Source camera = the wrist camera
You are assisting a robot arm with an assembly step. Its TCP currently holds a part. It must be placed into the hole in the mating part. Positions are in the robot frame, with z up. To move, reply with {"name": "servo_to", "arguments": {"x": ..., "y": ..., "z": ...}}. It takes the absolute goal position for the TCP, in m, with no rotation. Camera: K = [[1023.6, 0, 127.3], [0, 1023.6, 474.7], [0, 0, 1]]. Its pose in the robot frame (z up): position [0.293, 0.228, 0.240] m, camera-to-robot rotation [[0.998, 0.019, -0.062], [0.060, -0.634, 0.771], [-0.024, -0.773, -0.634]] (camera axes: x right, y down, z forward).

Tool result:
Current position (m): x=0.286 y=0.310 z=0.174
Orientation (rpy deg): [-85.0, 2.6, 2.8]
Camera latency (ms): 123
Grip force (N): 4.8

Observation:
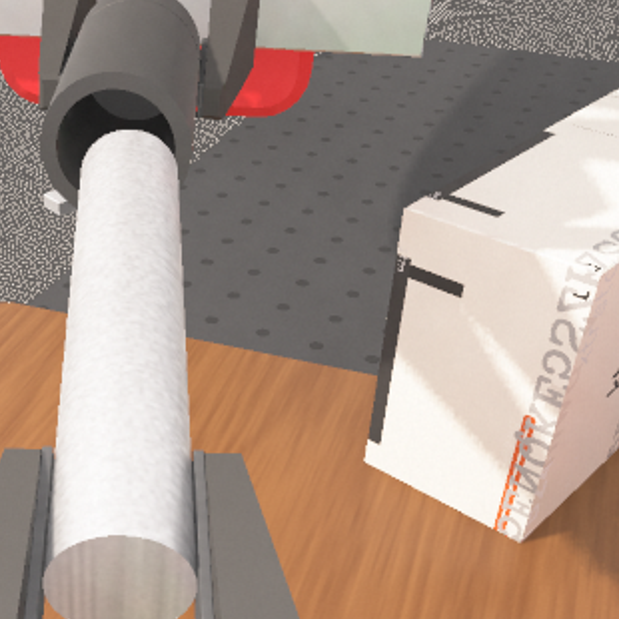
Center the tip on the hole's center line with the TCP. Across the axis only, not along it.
{"name": "servo_to", "arguments": {"x": 0.283, "y": 0.310, "z": 0.174}}

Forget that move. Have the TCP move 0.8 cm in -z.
{"name": "servo_to", "arguments": {"x": 0.286, "y": 0.310, "z": 0.166}}
